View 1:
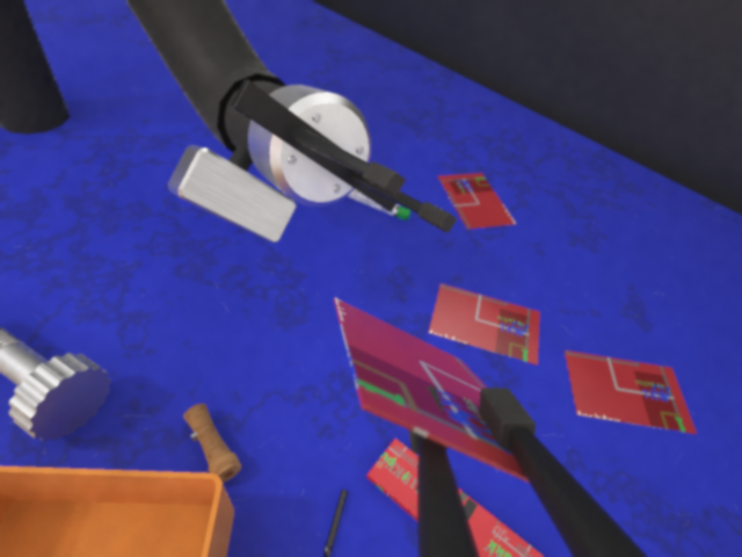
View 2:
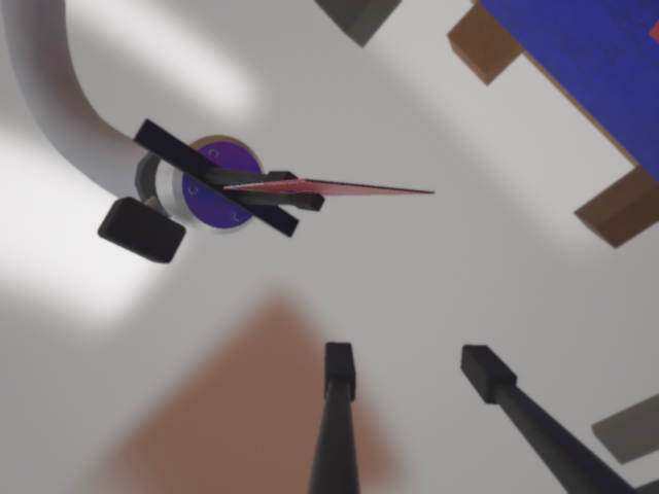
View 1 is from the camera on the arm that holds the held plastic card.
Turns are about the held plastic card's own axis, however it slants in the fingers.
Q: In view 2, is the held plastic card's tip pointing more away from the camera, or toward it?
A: toward

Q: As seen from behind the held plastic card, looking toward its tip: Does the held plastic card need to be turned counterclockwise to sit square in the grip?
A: yes

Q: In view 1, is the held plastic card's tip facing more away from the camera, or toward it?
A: away

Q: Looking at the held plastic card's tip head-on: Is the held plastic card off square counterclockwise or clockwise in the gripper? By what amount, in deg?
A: counterclockwise, 27 degrees

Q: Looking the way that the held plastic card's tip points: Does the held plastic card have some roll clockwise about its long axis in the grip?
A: yes

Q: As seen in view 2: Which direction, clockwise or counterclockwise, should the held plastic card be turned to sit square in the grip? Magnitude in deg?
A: clockwise, 27 degrees
